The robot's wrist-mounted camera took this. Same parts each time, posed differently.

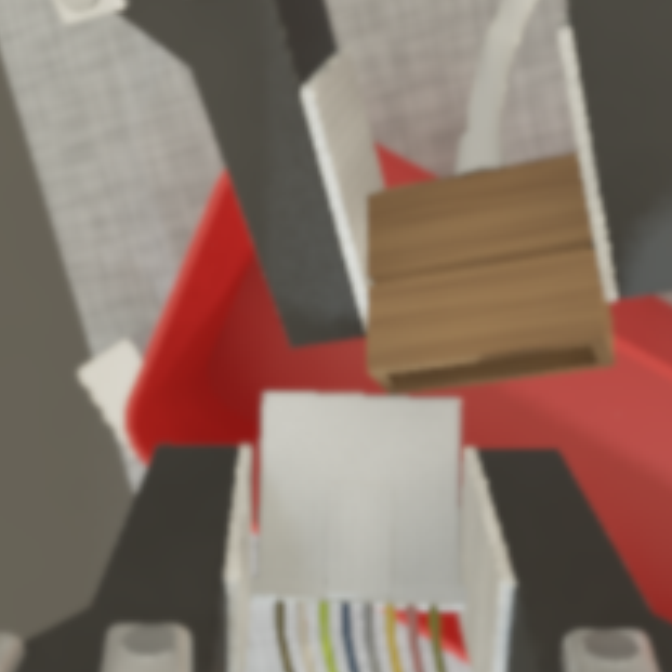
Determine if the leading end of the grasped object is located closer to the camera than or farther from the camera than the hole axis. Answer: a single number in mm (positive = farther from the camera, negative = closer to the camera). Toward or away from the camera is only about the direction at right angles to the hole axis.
7.4
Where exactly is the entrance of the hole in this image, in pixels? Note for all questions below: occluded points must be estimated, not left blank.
(490, 368)

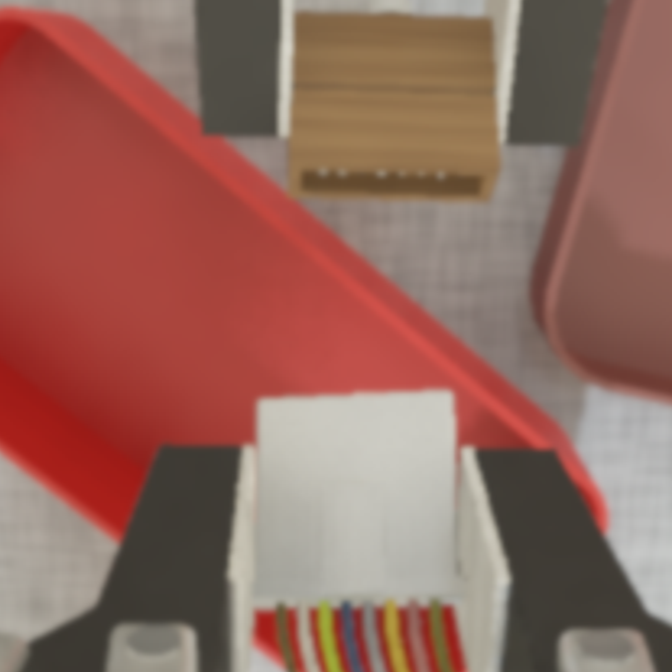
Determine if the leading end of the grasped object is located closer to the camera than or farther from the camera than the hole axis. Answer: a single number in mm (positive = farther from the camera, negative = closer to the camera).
1.1
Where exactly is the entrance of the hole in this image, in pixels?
(391, 183)

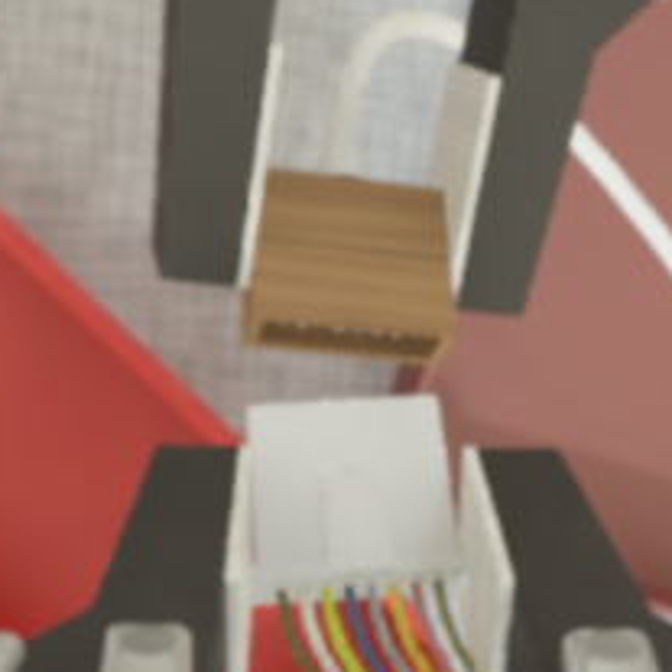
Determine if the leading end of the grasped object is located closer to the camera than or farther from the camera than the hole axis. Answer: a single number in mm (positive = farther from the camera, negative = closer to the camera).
-1.1
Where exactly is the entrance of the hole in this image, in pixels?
(349, 340)

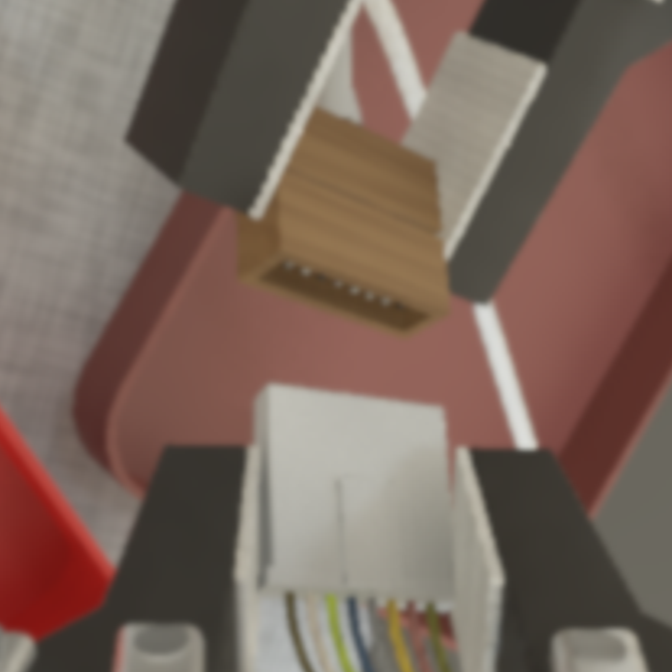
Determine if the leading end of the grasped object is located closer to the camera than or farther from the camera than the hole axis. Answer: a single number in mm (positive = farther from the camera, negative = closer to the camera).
6.1
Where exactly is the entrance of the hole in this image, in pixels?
(347, 298)
